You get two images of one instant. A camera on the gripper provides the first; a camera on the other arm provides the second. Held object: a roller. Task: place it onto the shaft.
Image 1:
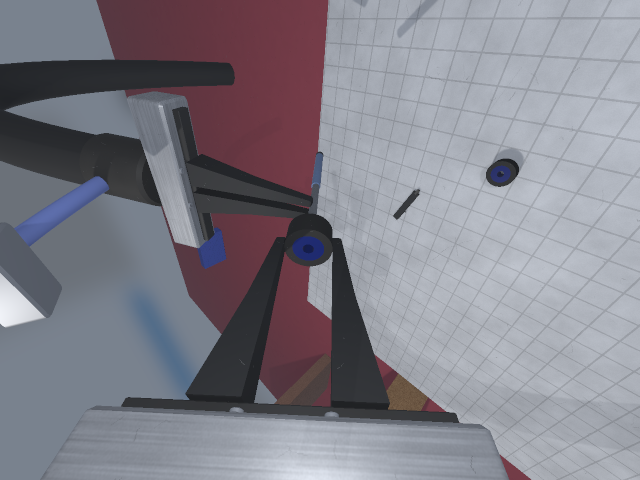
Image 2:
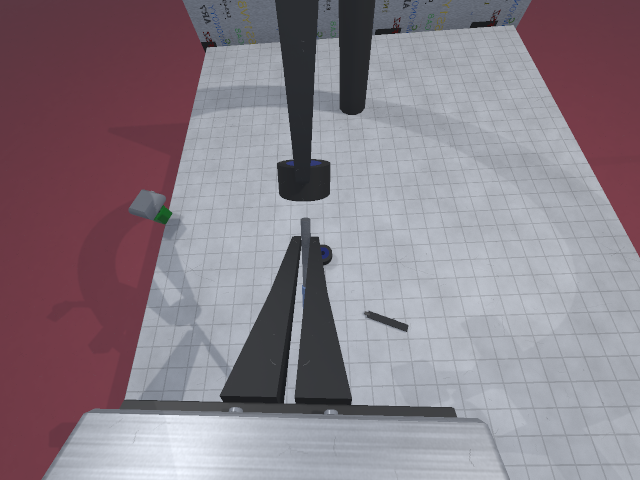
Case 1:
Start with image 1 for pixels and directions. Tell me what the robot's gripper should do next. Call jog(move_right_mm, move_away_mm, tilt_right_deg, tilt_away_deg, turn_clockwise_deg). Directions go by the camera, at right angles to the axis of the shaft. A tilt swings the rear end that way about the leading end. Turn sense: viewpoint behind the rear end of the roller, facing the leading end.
jog(0.0, 0.0, 0, 0, 0)
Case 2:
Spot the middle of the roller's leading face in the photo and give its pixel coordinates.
(310, 231)
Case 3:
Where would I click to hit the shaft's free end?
(312, 218)
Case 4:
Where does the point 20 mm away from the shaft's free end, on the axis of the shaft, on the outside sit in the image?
(310, 233)
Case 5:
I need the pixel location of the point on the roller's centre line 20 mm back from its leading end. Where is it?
(308, 248)
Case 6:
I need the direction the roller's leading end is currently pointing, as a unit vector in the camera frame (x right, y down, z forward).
[0.04, -0.62, 0.78]
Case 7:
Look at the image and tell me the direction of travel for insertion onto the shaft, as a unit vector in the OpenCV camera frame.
[0.04, -0.62, 0.78]
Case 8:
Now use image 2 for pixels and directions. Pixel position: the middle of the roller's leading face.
(304, 194)
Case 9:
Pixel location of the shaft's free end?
(305, 219)
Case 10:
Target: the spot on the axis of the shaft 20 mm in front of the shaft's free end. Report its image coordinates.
(304, 191)
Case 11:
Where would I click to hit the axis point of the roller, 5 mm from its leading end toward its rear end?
(304, 186)
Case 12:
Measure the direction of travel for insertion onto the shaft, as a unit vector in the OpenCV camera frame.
[0.00, 0.90, 0.44]
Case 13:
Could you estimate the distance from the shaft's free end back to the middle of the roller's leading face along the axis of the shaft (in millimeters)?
18.1 mm
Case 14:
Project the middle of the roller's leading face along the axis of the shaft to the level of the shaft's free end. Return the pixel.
(305, 219)
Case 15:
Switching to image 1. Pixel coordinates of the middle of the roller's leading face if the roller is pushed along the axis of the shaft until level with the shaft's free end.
(312, 218)
